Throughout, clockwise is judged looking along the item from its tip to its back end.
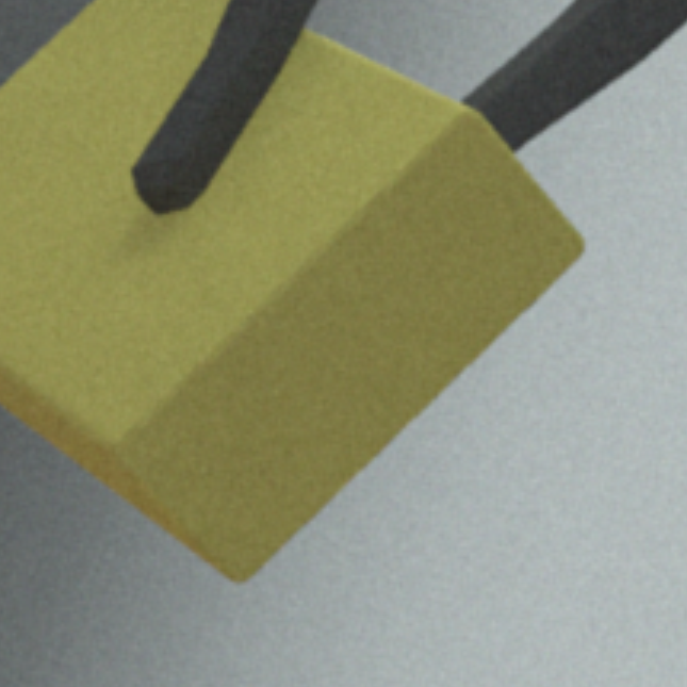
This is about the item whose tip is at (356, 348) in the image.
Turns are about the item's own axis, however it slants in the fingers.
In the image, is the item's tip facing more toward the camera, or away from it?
Toward
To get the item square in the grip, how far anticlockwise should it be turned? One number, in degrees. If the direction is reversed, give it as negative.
0
